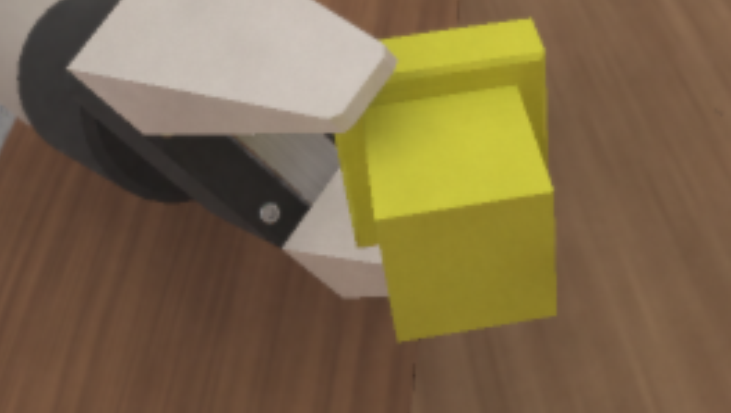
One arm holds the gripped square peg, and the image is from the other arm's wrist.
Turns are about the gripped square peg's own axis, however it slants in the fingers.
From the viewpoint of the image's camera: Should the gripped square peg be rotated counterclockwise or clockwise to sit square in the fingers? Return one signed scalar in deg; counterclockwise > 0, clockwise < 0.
+31
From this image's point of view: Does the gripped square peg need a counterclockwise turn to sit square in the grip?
Yes
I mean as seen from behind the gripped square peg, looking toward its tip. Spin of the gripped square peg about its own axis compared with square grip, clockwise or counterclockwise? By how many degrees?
Counterclockwise, 31 deg
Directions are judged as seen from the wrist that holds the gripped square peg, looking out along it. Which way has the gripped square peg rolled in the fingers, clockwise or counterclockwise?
Counterclockwise
